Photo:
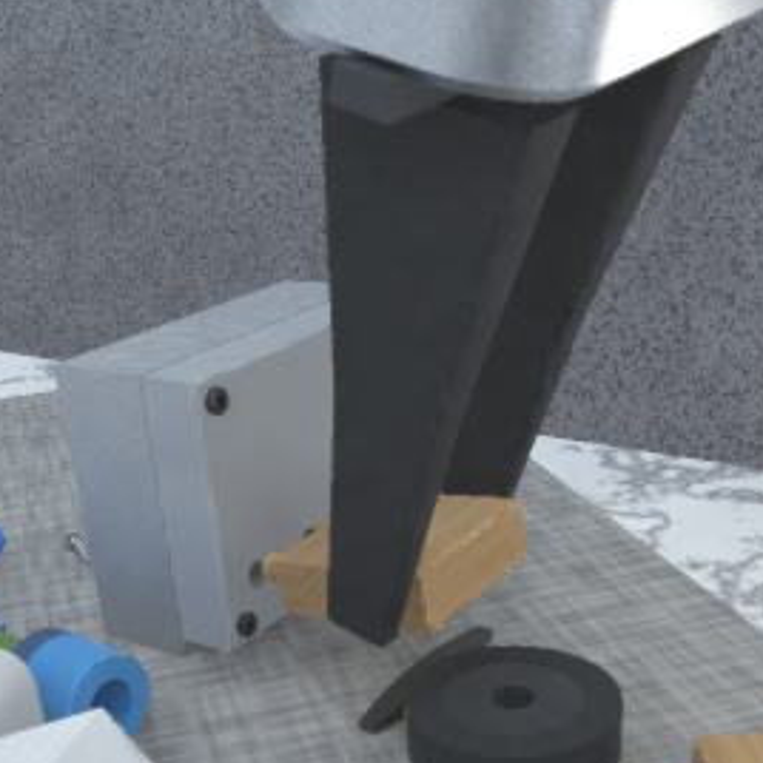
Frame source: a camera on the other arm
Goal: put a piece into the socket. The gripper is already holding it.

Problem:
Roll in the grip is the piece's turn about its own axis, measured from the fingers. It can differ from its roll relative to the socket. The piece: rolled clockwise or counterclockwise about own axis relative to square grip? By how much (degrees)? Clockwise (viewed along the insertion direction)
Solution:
clockwise, 1 degree

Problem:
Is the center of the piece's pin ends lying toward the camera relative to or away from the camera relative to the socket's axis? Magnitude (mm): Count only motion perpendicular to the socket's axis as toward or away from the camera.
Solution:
toward, 4 mm

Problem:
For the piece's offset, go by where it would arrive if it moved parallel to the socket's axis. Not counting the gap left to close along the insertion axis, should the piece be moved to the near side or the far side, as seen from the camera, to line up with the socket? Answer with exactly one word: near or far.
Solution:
far

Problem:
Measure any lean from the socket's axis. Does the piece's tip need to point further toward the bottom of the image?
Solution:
No

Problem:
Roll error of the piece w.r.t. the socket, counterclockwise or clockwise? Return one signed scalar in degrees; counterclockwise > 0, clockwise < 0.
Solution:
5

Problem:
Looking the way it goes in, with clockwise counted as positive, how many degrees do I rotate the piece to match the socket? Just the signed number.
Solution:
+5

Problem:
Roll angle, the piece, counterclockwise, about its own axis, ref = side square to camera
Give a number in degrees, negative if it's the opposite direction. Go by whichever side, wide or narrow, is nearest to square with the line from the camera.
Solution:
30

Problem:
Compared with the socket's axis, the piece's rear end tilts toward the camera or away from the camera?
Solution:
toward

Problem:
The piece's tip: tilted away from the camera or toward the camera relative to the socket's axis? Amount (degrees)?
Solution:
away, 8 degrees

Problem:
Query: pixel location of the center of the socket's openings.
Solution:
(285, 557)

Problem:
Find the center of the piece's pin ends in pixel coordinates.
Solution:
(298, 546)

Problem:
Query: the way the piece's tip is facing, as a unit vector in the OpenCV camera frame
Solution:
[-0.73, -0.13, 0.68]

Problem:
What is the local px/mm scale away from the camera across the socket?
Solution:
2.4

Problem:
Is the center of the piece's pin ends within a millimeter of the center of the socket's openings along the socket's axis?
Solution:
no

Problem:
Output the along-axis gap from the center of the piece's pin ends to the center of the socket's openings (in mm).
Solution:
7 mm

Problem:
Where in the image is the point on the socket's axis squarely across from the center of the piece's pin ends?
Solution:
(306, 561)

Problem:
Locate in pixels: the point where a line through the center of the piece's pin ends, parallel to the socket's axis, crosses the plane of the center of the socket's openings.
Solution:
(277, 542)
